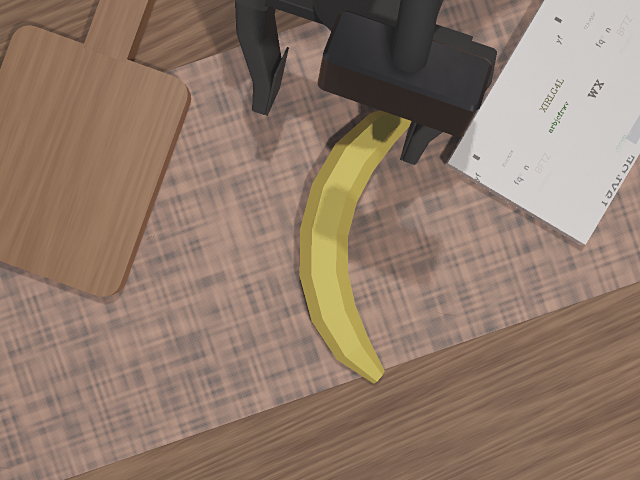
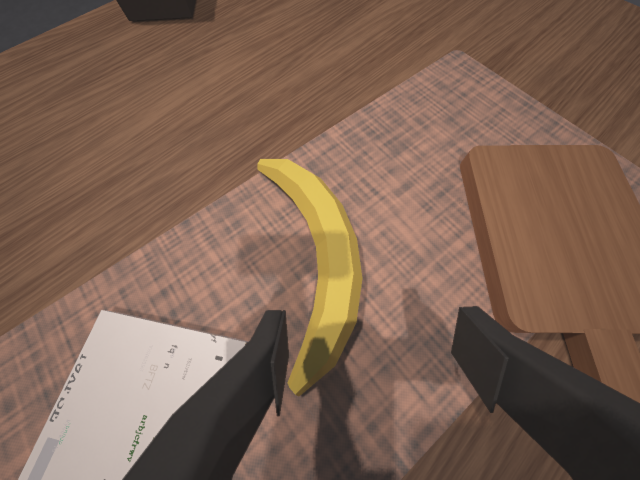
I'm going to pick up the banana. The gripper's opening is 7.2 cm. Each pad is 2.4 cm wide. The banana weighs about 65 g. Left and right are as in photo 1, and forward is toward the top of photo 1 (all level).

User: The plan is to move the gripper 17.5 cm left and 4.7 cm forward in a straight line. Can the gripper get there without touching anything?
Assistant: Yes
